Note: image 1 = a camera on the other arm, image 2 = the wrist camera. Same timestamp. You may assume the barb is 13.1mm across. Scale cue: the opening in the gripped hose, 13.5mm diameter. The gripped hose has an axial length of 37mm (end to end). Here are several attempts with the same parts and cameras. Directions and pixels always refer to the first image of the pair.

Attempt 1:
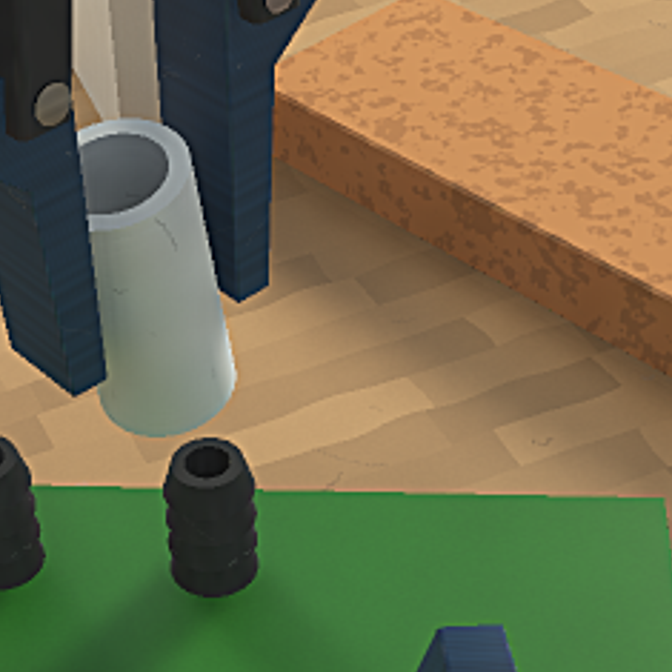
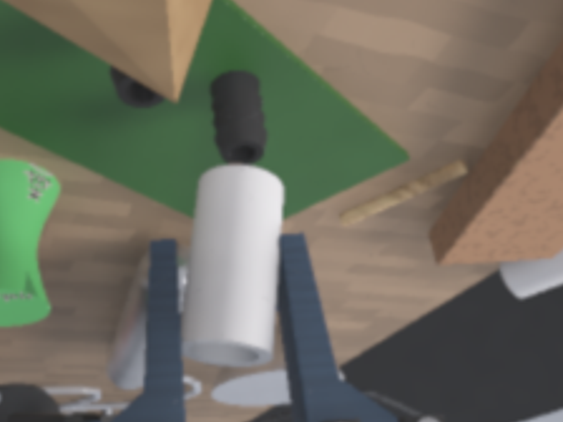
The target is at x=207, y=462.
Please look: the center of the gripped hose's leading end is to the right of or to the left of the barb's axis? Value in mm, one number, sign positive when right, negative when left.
-5
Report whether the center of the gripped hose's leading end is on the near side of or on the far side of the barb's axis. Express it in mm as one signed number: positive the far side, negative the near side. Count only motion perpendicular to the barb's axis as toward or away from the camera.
3
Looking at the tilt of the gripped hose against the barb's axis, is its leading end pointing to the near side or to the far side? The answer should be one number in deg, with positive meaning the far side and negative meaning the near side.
8.5
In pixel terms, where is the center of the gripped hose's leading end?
x=167, y=384

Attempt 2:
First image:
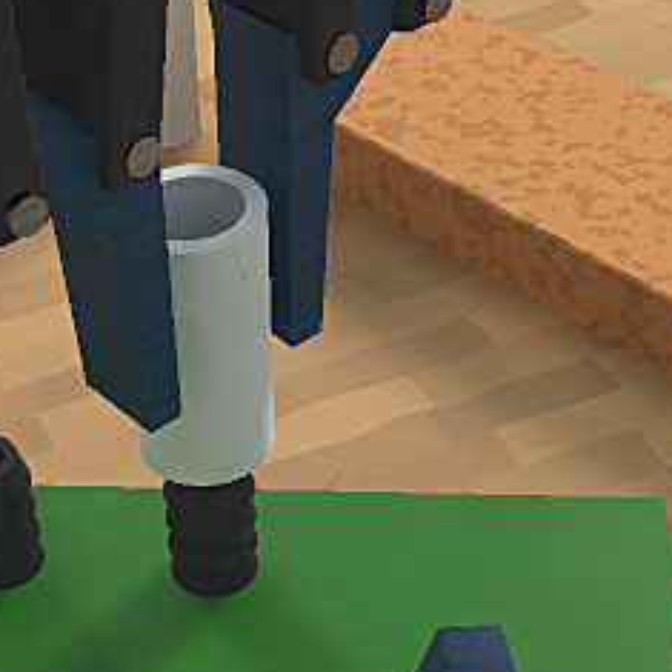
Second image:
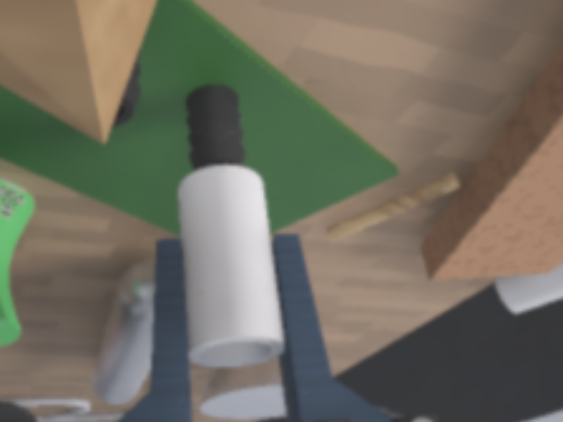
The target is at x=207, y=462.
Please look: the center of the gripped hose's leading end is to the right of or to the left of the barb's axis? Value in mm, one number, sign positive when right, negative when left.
0
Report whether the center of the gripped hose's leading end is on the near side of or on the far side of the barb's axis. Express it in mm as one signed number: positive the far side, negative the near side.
0
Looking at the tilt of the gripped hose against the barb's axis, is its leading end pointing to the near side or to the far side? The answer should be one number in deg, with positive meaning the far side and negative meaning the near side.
0.0
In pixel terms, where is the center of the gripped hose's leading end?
x=205, y=440

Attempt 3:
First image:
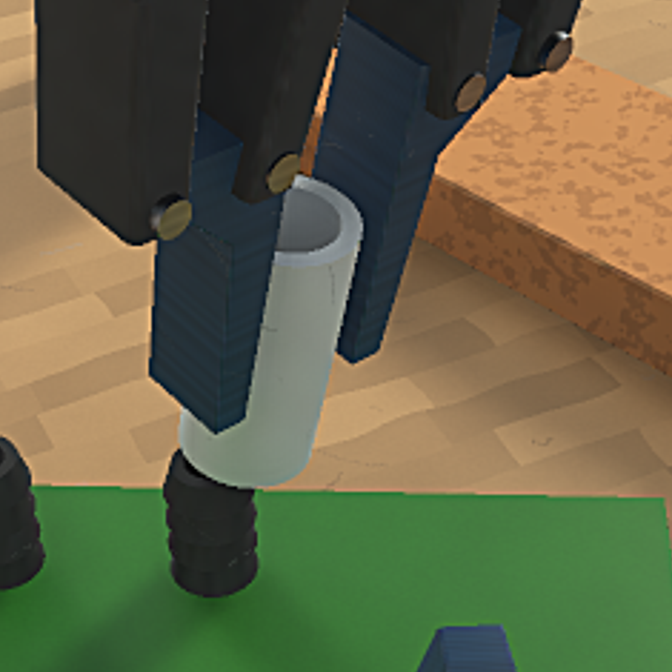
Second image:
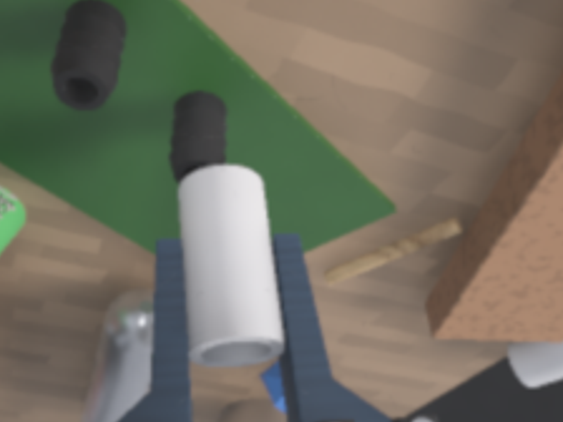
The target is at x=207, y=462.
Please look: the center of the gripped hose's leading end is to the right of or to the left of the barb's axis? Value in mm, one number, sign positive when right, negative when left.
5
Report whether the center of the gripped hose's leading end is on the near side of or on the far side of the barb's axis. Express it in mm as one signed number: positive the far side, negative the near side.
2
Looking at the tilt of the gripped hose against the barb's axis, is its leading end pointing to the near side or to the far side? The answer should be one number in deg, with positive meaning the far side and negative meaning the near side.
2.2
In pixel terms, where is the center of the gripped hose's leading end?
x=245, y=441

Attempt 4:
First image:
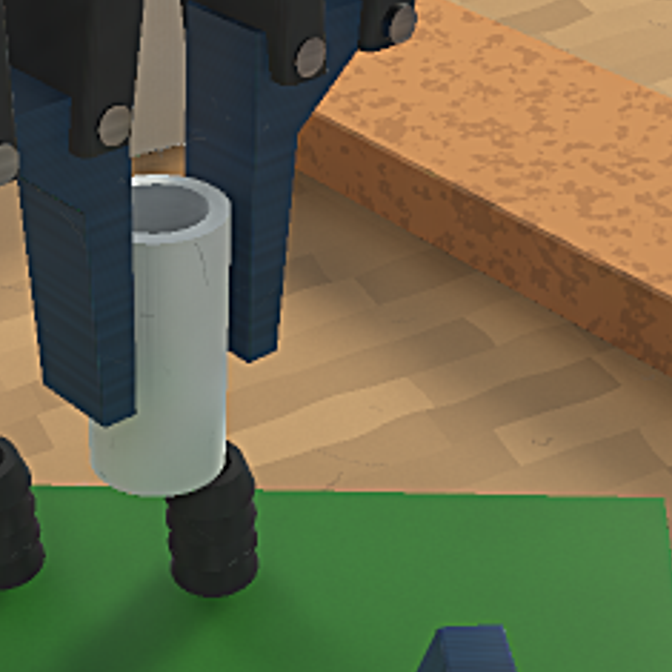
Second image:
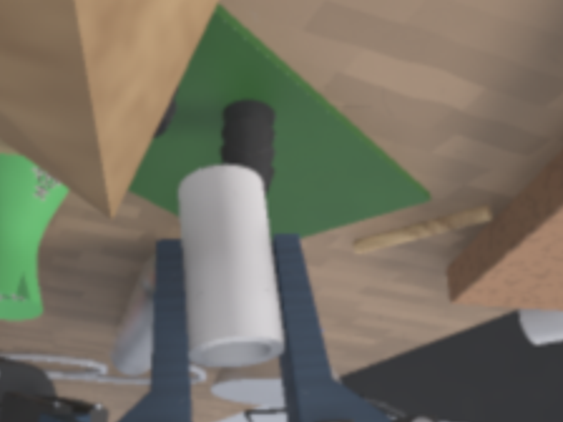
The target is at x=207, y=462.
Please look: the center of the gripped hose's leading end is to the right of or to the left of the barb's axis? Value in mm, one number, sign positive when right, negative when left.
-7
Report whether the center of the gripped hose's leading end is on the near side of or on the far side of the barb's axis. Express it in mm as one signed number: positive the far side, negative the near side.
-1
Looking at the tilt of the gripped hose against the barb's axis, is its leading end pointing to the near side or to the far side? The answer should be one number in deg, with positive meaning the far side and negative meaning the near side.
-7.3
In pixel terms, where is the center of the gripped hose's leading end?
x=157, y=458

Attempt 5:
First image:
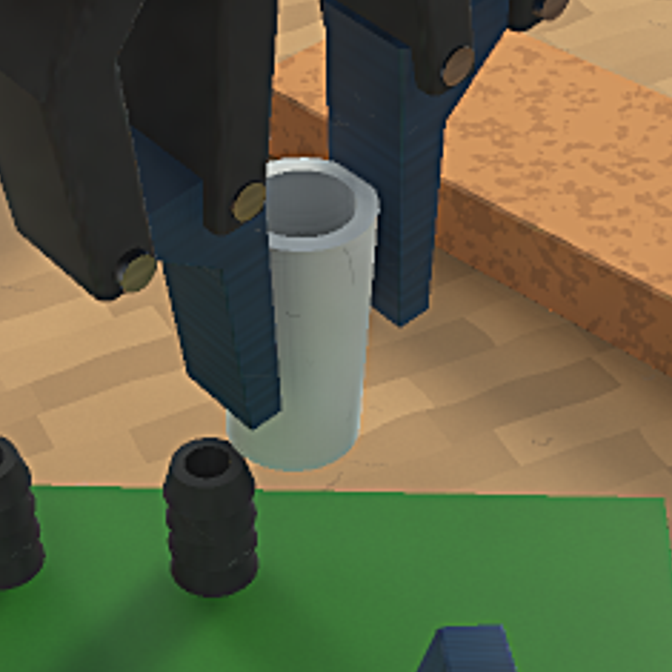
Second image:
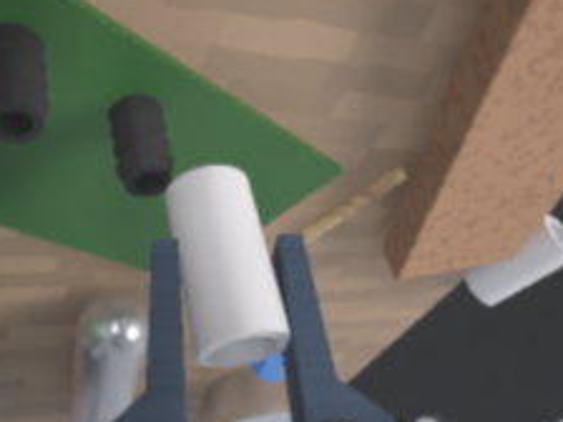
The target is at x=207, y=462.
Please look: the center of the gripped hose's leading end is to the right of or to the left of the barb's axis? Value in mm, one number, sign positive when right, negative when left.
12
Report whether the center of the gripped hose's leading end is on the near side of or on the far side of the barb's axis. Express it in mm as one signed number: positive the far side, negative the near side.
5
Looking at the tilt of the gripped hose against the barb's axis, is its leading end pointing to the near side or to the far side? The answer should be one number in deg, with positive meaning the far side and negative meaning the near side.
2.8
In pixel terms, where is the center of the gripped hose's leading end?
x=292, y=425
